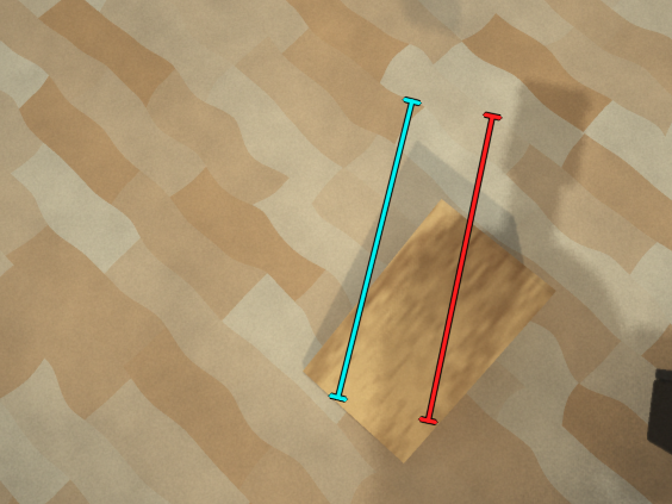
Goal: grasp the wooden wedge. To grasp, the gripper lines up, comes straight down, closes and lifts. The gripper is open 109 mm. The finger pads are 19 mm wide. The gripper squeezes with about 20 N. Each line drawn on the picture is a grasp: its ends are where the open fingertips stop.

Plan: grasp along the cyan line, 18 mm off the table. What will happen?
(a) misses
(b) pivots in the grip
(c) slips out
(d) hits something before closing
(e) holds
c
